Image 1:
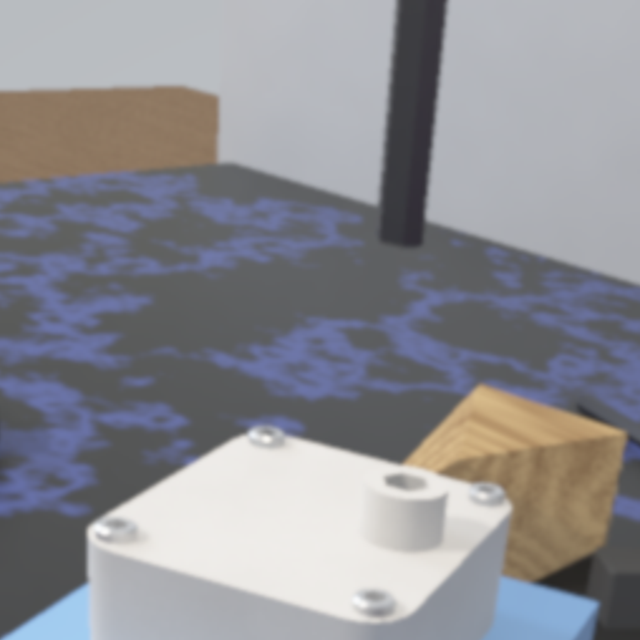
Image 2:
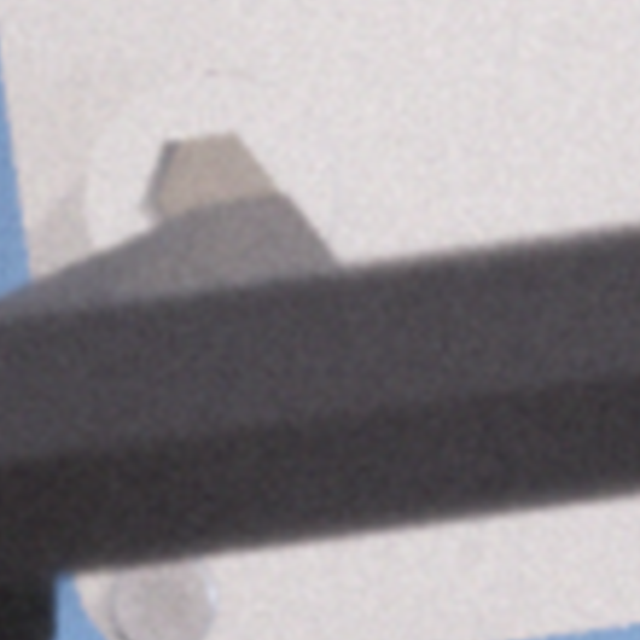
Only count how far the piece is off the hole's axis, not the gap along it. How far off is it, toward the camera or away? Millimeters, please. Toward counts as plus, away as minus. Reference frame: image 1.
-4 mm
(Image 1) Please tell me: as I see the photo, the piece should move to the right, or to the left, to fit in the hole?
To the right
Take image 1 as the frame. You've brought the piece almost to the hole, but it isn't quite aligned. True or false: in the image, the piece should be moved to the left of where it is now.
False
